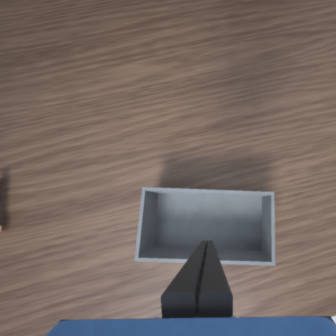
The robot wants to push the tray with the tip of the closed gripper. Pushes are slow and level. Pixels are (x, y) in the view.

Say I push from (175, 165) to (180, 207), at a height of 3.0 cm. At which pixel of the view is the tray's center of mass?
(208, 222)

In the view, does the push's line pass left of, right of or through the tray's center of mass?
Left of it

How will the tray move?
It slides, and turns counterclockwise by about 20° (seen from above).
